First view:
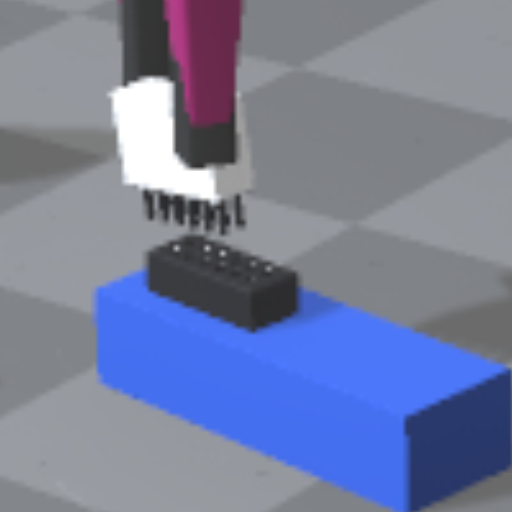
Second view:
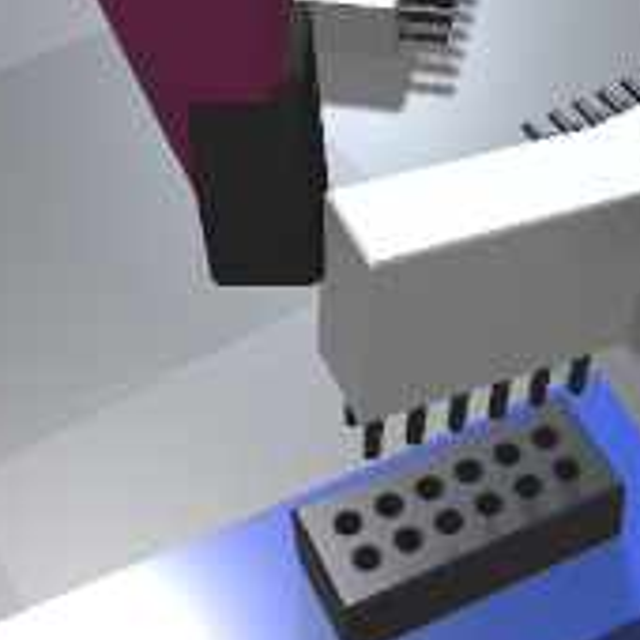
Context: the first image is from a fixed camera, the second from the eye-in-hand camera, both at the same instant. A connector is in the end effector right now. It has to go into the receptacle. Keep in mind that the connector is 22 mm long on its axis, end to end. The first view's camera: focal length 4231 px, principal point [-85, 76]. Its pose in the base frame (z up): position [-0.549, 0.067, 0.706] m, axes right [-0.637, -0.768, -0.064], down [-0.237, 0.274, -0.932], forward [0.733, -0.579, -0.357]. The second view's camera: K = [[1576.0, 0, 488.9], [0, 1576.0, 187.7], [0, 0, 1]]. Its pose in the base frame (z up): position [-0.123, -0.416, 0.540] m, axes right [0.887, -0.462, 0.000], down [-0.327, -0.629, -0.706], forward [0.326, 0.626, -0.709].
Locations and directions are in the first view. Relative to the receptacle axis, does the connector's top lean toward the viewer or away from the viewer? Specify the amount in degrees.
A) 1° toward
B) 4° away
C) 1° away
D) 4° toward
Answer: B
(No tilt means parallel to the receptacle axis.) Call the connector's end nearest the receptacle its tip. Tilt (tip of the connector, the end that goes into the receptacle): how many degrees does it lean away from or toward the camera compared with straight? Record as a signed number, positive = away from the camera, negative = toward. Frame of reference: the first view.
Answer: -4°
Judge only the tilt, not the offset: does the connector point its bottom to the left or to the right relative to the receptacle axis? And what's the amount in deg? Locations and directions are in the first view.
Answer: 6° right
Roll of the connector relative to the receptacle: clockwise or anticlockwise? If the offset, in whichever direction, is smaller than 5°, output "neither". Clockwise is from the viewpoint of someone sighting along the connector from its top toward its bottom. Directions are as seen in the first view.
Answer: neither
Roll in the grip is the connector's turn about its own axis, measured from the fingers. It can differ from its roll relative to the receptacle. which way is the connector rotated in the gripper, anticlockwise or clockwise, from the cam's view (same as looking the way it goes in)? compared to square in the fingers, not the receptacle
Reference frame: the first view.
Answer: anticlockwise
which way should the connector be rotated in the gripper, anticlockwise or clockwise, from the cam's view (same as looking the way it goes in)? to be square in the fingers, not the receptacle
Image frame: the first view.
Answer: clockwise
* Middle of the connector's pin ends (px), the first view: [195, 222]
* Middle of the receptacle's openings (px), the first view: [221, 260]
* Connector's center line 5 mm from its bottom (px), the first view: [191, 193]
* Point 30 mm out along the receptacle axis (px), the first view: [214, 85]
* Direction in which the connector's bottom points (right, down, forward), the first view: [0.17, 0.95, 0.28]
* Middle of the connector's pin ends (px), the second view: [466, 403]
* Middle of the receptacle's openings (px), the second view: [458, 496]
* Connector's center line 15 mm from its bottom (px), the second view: [485, 262]
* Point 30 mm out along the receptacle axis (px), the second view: [452, 235]
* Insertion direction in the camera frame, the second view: [0.00, 0.71, 0.71]
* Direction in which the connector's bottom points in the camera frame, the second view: [-0.10, 0.76, 0.64]
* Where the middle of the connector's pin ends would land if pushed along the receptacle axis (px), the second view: [467, 456]
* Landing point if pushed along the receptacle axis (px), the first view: [197, 262]
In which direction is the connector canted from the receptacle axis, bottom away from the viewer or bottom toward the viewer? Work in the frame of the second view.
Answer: Toward
